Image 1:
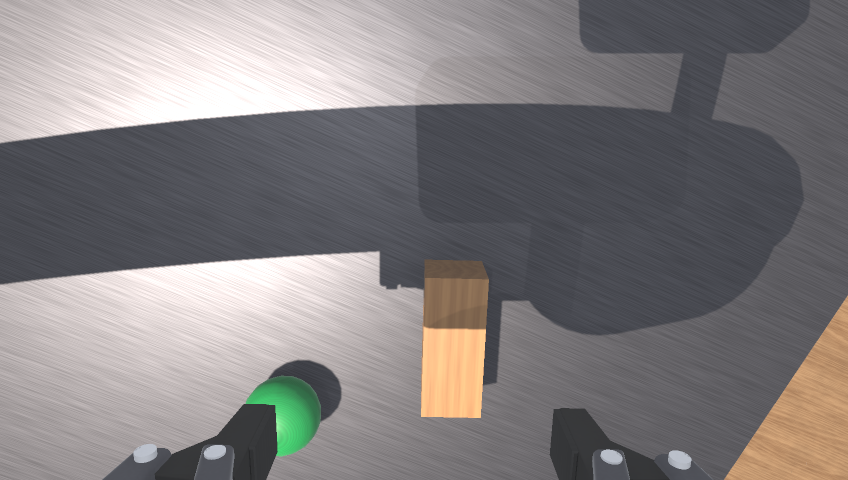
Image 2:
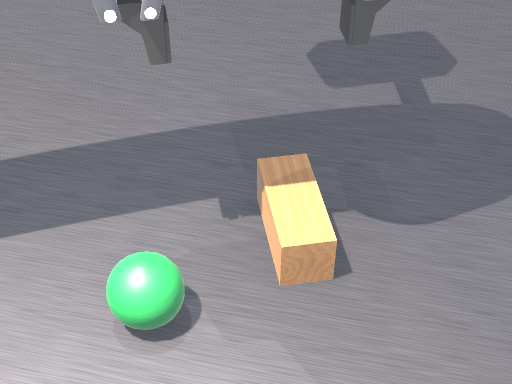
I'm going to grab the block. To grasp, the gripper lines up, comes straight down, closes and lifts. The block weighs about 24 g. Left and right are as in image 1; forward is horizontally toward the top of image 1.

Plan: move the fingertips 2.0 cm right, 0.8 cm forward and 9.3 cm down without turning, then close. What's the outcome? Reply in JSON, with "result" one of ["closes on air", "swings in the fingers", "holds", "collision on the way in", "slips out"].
{"result": "holds"}

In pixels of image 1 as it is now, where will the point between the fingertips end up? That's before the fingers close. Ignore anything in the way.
(463, 287)
